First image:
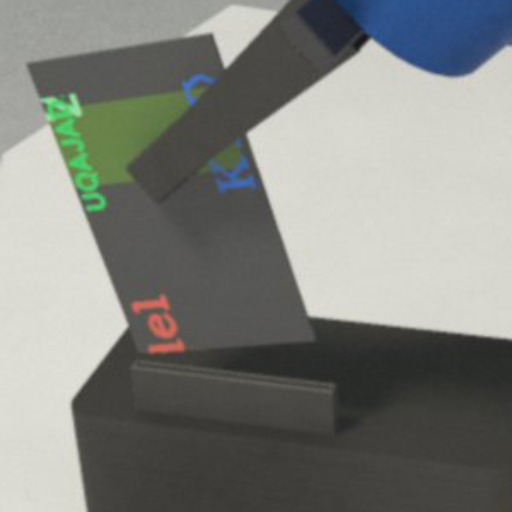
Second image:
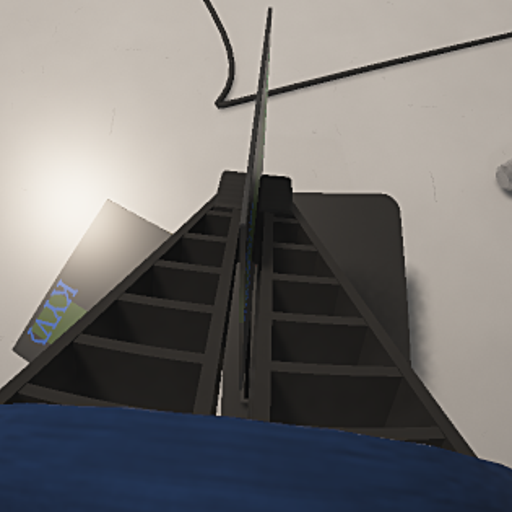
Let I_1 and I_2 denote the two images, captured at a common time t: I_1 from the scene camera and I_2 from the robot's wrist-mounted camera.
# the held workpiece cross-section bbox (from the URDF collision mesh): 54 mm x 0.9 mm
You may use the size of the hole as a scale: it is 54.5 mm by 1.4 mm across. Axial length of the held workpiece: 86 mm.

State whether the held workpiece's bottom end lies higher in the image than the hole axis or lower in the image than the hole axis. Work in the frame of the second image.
higher

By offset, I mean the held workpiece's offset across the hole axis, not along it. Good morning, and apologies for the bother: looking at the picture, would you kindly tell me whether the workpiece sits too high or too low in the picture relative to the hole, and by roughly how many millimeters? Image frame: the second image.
Too high, by 1.2 mm

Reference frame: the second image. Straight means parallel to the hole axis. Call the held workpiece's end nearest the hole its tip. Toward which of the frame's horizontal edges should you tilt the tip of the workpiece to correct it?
Toward the top edge

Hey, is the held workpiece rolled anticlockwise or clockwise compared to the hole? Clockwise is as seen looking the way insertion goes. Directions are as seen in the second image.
clockwise

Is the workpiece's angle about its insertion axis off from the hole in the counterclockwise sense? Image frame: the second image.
No.
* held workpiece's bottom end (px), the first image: (225, 347)
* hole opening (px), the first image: (232, 375)
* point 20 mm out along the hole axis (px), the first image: (226, 310)
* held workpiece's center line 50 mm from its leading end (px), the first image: (164, 179)
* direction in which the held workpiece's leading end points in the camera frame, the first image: [0.27, 0.86, 0.42]
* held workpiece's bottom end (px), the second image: (250, 305)
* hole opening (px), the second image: (249, 313)
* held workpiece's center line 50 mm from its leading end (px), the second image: (254, 212)
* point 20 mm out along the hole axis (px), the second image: (250, 302)
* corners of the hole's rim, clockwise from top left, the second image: (249, 235), (253, 235), (249, 395), (244, 395)
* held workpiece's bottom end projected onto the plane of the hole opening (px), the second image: (249, 310)
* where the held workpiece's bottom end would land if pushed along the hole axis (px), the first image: (228, 374)
